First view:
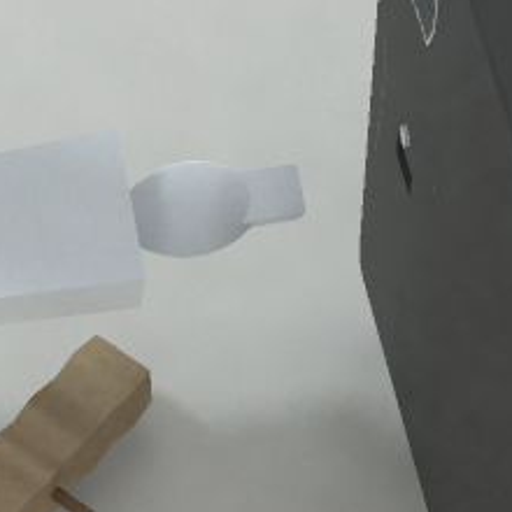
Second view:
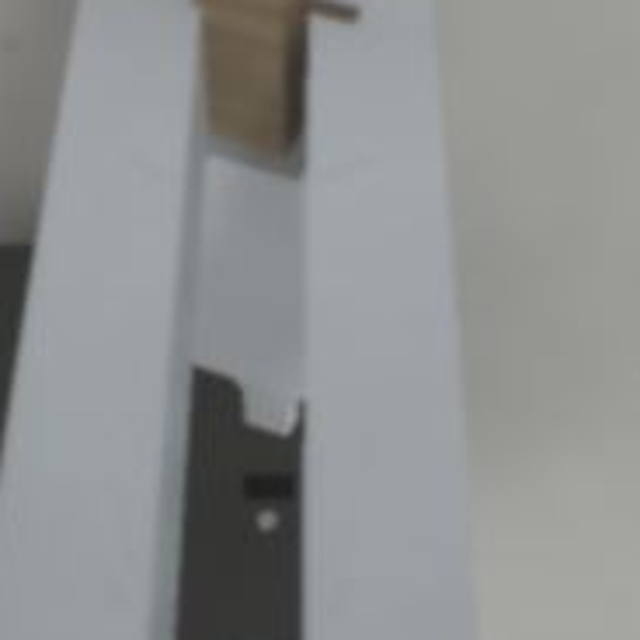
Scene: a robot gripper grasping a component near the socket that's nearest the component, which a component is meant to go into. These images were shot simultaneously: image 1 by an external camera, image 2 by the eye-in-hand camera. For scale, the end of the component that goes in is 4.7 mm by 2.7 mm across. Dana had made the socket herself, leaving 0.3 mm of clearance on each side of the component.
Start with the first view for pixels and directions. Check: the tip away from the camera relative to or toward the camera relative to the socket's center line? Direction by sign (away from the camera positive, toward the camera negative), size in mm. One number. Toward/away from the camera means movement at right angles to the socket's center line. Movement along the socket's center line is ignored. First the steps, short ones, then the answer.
The first view: tip at [300, 190], socket at [404, 164]
The second view: tip at [271, 421], socket at [268, 486]
Let g be the gap along the axis, d the offset away from the first view's camera, and s the offset downward in the first view
s ≈ 0.8 mm
In the first view it looks 9.9 mm out along the axis: 0.98 g + 0.19 d = 9.9
In the second view it looks 0.7 mm across the axis (right is positive): 0.63 d - 0.78 s = 0.7
Solving: g = 9.7 mm, d = 2.1 mm
Answer: 2.1
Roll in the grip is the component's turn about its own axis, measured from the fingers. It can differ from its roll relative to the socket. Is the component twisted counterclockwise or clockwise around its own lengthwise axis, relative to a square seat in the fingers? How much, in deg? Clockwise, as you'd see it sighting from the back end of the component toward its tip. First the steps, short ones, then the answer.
Across its tip, its midline runs from [296, 169] to [304, 212]
Square in the fingers, that would run from [295, 173] to [304, 208]
So it's rolled about 22° clockwise
Answer: Clockwise, 22 degrees
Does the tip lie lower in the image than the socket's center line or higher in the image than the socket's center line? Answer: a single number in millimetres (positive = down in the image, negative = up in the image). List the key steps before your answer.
Tip at [300, 190], socket at [404, 164]
Gap along the axis ≈ 9.7 mm
Pushed straight in, it lands at [401, 173]
Its miss has a component of 8.4 px down in the image
Scale that way ≈ 10.79 px/mm
Offset = 8.4 / 10.79 = 0.8 mm
Answer: 0.8
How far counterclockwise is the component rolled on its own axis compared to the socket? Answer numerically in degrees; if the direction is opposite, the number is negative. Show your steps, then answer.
Across its tip, its midline runs from [296, 169] to [304, 212]
Matched to the socket, that would run from [295, 173] to [304, 208]
So it's rolled about 22° clockwise
Answer: -22
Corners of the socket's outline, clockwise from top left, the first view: [398, 131], [412, 177], [409, 198], [396, 152]
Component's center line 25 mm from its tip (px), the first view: [35, 235]
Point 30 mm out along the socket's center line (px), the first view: [85, 218]
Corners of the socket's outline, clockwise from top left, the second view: [243, 473], [293, 473], [293, 499], [242, 498]
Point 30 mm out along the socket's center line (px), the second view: [259, 321]
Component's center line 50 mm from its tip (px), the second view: [257, 78]
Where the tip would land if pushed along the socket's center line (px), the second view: [274, 469]
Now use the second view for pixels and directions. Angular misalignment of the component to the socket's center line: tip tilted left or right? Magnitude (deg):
0 degrees
